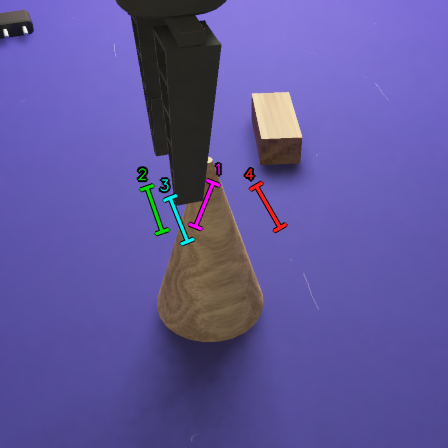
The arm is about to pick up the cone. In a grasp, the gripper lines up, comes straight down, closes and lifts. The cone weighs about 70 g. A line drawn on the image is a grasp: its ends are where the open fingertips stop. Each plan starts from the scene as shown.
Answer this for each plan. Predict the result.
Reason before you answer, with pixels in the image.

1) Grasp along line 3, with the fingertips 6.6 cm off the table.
Open fingertips: (170, 198) and (187, 241)
Way in: clear.
The fingers overlap it by 1.2 cm from their tips.
They meet a corner or a slope.
That's too steep for friction to hold.
Answer: It slips out as the fingers close.

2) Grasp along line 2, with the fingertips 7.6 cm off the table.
Open fingertips: (146, 187) and (162, 231)
Way in: clear.
Between the pads: nothing. They close 1.2 cm to the side of it.
Answer: The fingers miss it, and close on air.

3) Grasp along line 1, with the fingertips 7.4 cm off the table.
Open fingertips: (195, 226) and (213, 182)
Way in: clear.
The fingers overlap it by 2.7 cm from their tips.
Width at the pads: 2.0 cm
Once gripped, the pads press on it about 15° from head-on.
Weight: about 70 g
Center of mass: (209, 266), 0.1 cm horizontally from the middle of where it's gripped
The pads can hold that.
Answer: It's held firmly, and lifts cleanly.
